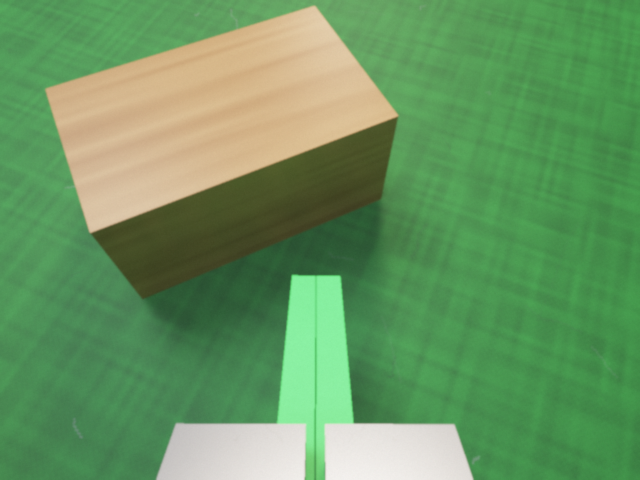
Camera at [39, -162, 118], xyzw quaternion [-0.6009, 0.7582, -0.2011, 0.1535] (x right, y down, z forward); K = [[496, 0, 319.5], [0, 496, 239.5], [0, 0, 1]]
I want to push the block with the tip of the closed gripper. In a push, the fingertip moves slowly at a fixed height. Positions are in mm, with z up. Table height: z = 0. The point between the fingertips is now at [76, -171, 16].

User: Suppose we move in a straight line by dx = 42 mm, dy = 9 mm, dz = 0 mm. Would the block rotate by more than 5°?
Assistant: No.

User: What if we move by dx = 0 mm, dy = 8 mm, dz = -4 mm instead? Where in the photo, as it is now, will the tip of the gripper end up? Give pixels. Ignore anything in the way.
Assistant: [281, 329]

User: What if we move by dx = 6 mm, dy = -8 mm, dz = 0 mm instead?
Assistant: [346, 284]

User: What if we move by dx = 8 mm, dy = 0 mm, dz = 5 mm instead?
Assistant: [306, 274]

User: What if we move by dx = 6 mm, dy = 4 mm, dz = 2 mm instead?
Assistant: [290, 290]
